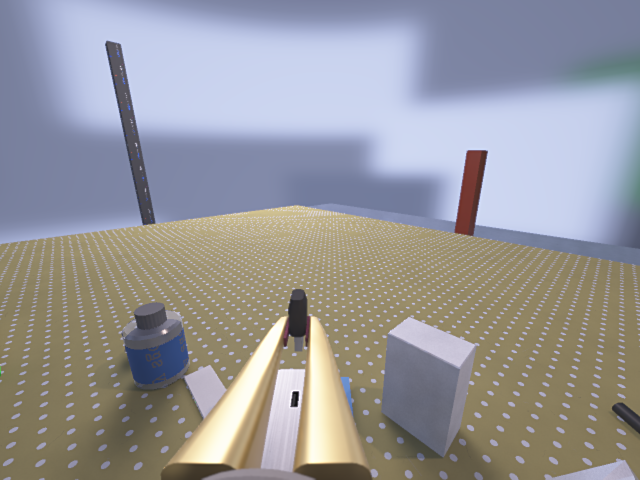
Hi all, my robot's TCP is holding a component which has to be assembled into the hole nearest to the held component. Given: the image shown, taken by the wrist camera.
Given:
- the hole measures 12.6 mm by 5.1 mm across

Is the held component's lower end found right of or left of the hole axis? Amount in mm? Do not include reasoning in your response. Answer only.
right, 4 mm
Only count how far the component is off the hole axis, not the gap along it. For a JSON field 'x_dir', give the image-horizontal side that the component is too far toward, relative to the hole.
right
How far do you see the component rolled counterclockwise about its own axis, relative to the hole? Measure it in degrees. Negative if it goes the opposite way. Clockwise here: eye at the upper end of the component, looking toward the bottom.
0
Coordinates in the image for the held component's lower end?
(299, 345)
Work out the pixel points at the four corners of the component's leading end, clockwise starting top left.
(296, 339), (303, 339), (302, 352), (294, 352)
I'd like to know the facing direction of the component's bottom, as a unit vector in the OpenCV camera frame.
[0.00, 0.95, 0.30]
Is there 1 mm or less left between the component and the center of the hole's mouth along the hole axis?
no
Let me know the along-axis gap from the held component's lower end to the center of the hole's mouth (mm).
42 mm
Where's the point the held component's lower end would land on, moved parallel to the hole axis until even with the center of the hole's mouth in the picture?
(301, 399)
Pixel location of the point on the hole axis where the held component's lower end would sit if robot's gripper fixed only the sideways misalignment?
(292, 344)
